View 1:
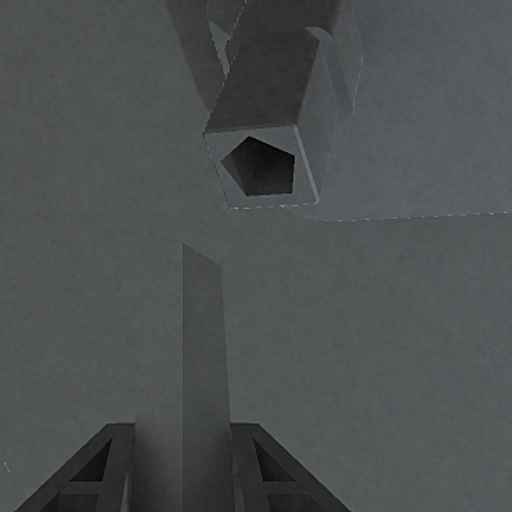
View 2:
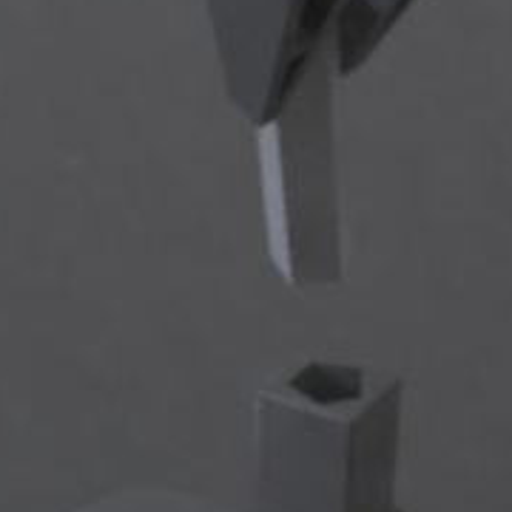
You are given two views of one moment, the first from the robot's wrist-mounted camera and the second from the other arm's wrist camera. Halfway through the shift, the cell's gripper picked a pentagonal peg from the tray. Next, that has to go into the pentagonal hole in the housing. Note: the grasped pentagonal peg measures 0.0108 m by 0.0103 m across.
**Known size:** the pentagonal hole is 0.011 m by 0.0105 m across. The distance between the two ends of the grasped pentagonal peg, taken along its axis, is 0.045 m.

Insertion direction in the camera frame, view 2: [-0.04, 0.87, 0.50]

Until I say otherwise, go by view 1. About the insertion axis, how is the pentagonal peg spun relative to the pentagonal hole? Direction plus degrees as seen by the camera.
CW 17°

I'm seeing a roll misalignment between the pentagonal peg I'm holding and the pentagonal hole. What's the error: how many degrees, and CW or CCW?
17° CW
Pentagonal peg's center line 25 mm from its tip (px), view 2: [300, 112]
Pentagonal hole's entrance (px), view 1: [260, 168]
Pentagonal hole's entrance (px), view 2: [330, 382]
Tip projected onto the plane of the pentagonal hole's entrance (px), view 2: [310, 323]
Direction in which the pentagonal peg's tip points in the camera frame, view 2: [0.04, 0.67, 0.74]

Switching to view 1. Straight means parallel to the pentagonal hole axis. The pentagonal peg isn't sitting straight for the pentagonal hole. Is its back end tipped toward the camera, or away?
Toward
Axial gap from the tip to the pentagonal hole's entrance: 10 mm
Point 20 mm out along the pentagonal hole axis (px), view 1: [227, 273]

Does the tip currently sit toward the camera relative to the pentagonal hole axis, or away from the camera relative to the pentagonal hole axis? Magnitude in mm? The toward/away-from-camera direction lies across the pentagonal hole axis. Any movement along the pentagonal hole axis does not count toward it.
Away, 15 mm
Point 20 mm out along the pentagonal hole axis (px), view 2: [336, 241]
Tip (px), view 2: [312, 259]

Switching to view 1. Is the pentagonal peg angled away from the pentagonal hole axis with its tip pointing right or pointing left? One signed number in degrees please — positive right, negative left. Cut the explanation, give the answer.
-13
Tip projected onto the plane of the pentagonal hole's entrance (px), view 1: [200, 228]
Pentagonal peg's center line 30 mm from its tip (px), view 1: [182, 448]
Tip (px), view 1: [182, 276]

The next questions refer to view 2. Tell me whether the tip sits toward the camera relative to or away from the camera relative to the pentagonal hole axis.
Away

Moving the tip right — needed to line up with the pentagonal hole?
Yes
